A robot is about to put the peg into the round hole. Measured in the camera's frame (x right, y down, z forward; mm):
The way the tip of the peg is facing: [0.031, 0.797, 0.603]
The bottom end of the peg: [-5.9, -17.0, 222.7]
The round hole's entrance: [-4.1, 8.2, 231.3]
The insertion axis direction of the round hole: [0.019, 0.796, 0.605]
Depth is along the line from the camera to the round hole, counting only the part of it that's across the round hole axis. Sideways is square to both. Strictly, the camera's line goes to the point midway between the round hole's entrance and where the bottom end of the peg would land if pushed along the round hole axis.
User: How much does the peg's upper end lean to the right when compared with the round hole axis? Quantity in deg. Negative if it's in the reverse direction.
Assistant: -1
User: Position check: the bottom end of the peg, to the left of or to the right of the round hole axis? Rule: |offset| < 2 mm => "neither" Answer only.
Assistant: neither
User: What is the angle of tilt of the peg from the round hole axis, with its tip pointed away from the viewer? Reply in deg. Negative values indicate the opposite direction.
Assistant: 0
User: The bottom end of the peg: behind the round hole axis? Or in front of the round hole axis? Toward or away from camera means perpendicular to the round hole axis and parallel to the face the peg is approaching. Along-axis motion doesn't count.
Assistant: Behind
